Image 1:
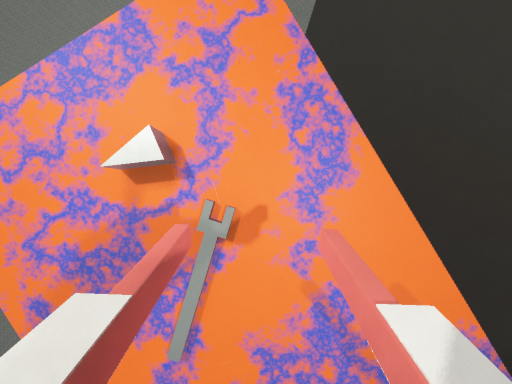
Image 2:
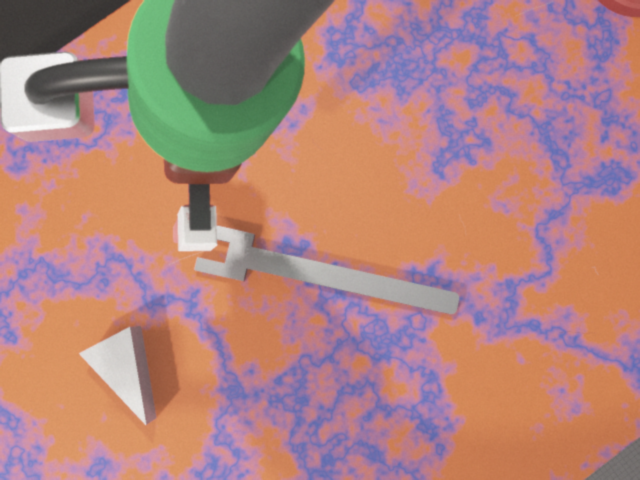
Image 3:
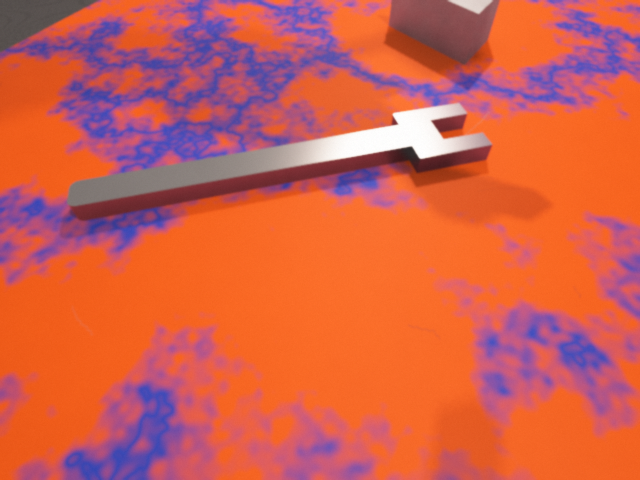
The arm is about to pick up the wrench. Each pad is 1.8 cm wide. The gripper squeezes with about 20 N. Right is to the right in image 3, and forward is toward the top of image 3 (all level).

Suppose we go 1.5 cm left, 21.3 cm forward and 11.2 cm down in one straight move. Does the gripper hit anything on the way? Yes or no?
Yes
